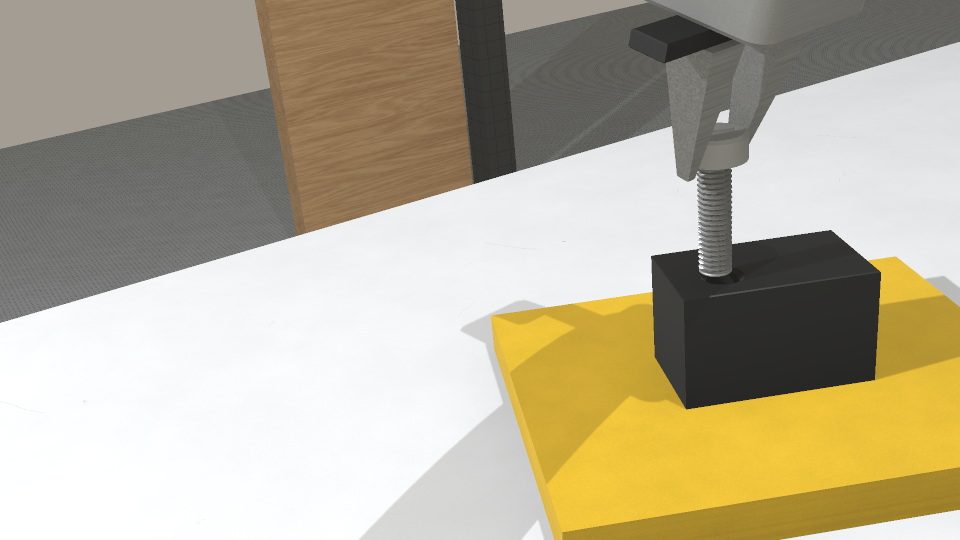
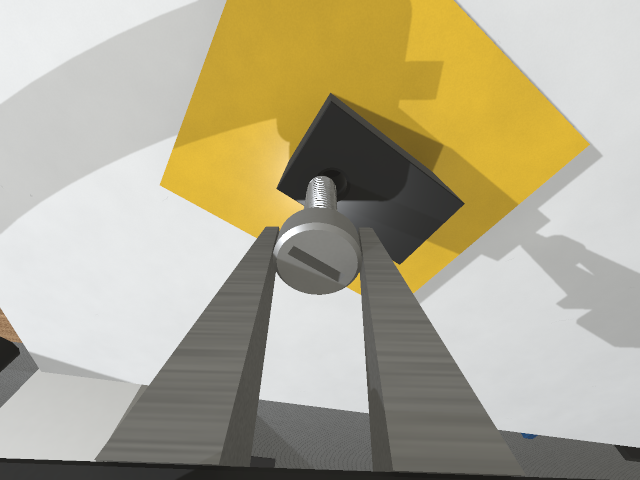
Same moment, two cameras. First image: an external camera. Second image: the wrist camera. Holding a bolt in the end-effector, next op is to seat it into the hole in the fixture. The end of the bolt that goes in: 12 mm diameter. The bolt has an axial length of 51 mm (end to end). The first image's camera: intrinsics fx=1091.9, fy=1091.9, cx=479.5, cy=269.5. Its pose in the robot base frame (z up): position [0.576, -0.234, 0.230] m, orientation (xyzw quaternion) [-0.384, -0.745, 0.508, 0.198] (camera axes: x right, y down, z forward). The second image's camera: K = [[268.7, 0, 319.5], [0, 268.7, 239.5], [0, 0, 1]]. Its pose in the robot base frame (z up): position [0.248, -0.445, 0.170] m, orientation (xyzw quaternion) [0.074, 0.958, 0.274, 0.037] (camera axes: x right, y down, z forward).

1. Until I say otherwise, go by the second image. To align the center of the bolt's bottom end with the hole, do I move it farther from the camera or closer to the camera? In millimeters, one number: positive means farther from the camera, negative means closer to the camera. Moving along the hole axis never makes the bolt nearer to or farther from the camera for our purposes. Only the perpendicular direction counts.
0
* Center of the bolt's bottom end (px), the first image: (715, 270)
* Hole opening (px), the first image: (722, 275)
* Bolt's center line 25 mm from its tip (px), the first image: (714, 204)
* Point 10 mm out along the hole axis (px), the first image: (722, 249)
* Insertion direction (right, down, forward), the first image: [0.10, 0.91, 0.41]
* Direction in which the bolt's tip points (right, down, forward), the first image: [0.10, 0.91, 0.41]
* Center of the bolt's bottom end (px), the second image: (321, 189)
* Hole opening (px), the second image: (331, 185)
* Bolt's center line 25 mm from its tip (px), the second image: (320, 216)
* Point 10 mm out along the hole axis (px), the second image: (332, 195)
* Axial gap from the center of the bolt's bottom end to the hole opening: 3 mm
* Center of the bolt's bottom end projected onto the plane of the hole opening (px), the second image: (322, 185)
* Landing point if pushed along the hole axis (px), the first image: (715, 279)
